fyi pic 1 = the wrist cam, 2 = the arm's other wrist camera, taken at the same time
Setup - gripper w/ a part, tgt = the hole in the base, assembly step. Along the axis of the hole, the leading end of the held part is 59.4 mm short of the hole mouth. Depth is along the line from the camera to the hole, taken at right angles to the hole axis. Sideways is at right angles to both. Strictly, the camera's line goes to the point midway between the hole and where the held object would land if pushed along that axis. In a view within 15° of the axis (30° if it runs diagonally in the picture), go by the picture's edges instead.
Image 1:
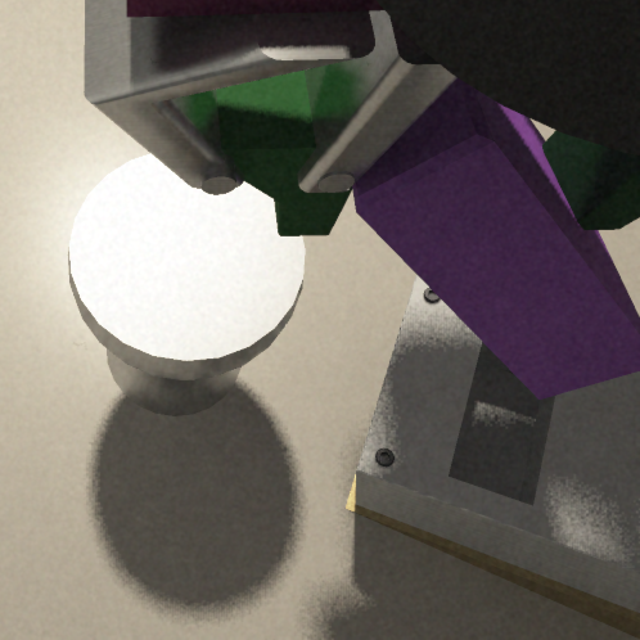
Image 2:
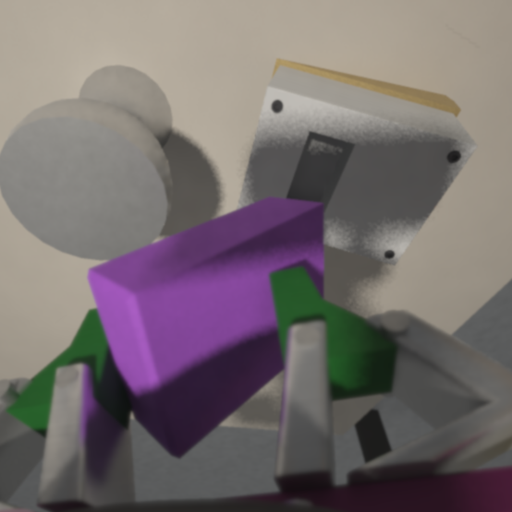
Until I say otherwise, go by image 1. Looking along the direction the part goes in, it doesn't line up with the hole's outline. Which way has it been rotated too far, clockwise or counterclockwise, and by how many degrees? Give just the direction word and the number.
counterclockwise 25

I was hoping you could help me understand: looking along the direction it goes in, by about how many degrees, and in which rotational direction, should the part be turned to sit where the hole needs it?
25° clockwise

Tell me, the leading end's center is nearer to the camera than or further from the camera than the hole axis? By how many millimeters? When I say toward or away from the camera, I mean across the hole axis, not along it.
2 mm further

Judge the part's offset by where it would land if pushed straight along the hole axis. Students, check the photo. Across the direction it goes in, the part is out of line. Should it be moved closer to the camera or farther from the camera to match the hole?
Closer

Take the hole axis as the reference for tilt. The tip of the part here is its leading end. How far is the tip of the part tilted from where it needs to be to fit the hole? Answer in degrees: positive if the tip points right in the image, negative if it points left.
+32°

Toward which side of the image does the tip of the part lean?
Right

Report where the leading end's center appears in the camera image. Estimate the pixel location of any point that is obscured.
[562, 288]

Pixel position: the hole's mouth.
[507, 410]

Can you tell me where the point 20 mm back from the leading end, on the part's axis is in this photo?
[512, 227]

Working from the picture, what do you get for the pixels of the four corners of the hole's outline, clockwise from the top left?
[485, 327], [565, 348], [533, 505], [448, 476]

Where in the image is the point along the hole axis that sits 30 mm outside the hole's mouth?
[534, 364]

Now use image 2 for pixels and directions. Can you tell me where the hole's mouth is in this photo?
[313, 184]

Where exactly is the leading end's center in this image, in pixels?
[300, 266]

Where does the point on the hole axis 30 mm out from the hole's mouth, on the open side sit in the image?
[308, 222]

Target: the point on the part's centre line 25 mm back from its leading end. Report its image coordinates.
[242, 302]

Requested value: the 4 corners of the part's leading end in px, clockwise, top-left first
[275, 199], [322, 205], [322, 328], [283, 312]

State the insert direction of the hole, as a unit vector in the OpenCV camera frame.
[0.23, -0.64, 0.73]

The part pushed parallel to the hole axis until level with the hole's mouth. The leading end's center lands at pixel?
[311, 179]

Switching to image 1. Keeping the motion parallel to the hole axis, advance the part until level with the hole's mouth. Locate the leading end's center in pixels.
[502, 400]
